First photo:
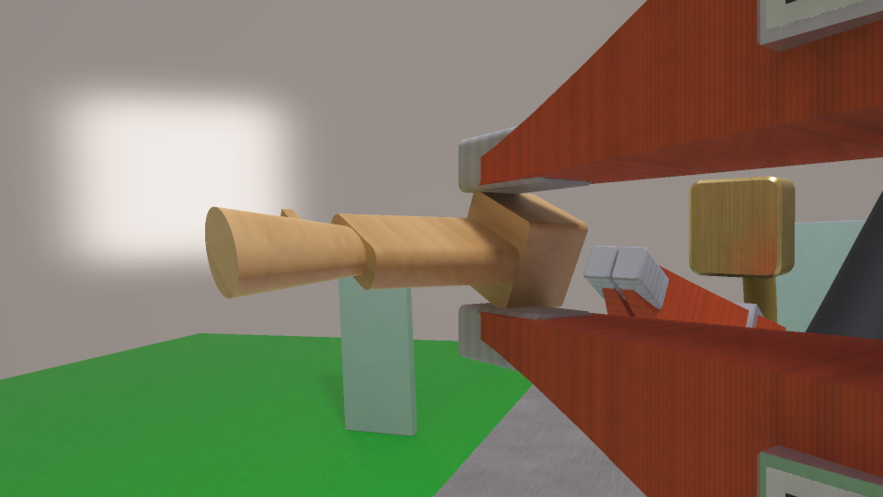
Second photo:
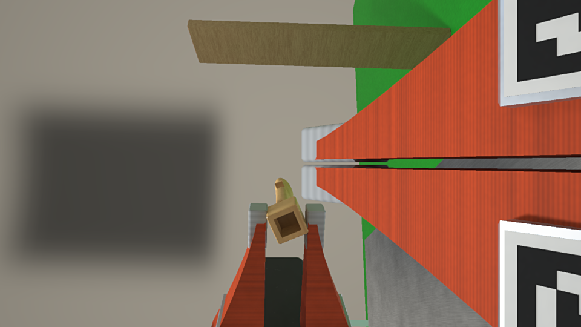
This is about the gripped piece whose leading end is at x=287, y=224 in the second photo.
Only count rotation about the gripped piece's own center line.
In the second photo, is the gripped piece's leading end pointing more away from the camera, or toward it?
toward
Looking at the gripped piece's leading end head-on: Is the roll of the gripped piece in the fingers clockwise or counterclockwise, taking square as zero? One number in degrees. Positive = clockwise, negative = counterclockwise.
-25
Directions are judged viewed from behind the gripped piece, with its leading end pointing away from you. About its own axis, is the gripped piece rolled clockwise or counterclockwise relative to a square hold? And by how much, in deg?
clockwise, 25 degrees
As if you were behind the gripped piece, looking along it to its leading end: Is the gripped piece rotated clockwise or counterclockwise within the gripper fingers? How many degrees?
clockwise, 25 degrees
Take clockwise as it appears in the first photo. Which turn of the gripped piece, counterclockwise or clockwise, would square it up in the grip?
counterclockwise
